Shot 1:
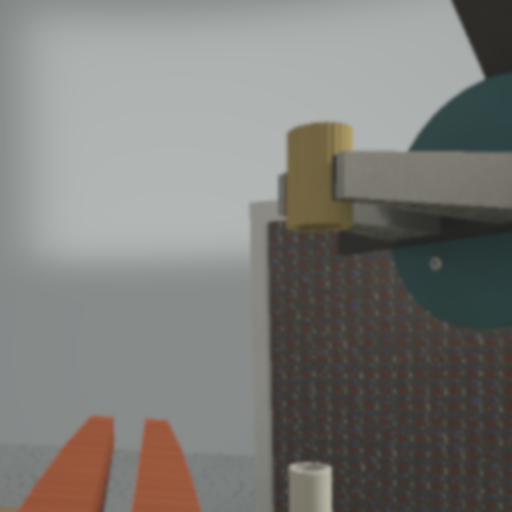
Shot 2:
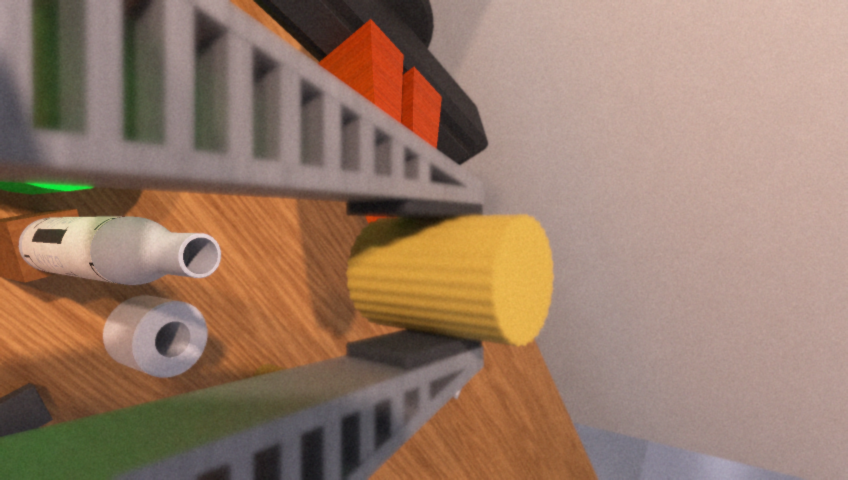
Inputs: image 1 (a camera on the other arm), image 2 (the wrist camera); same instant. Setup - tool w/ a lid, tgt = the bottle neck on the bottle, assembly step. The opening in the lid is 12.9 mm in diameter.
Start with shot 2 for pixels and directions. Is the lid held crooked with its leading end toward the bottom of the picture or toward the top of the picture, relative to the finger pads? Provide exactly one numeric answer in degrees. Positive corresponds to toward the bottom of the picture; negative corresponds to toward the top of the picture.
0

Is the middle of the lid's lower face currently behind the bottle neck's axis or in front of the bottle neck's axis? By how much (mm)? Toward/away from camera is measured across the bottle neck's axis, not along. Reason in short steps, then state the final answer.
Shot 2: leading end at (386, 270), bottle neck at (200, 255)
Shot 1: leading end at (319, 227), bottle neck at (309, 467)
Let g be the gap along the axis, d the offset away from shot 2's camera, and s the offset downward in shot 2
s ≈ 0.2 mm
In shot 2 it looks 29.7 mm out along the axis: 0.49 g + 0.87 d = 29.7
In shot 1 it looks 67.9 mm out along the axis: 0.97 g - 0.12 d + 0.19 s = 67.9
Solving: g = 69.4 mm, d = -4.9 mm
Final answer: in front, 4.9 mm

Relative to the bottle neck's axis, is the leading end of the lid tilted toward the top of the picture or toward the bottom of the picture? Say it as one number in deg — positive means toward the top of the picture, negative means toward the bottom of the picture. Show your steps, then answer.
Leading end at (386, 270)
20 mm back along its center line: (484, 277)
If it were straight, that would be at (485, 278)
The difference has a component of 1.1 px toward the top of the picture
At about 6.67 px/mm, that's 1.1 / 6.67 = 0.2 mm
Its back end leans asin(0.2 / 20) = 1° that way, so its leading end points toward the bottom of the picture
Final answer: -1
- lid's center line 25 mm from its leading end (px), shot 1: (319, 138)
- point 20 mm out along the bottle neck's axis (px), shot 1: (308, 398)
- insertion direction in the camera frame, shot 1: [0.03, 1.00, 0.05]
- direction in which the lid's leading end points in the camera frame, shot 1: [0.01, 1.00, 0.05]
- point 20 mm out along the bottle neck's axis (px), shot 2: (245, 259)
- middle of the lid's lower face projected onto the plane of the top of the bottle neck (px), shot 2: (183, 255)
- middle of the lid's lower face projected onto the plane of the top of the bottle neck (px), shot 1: (323, 465)

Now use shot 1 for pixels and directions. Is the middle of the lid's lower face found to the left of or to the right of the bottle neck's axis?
right
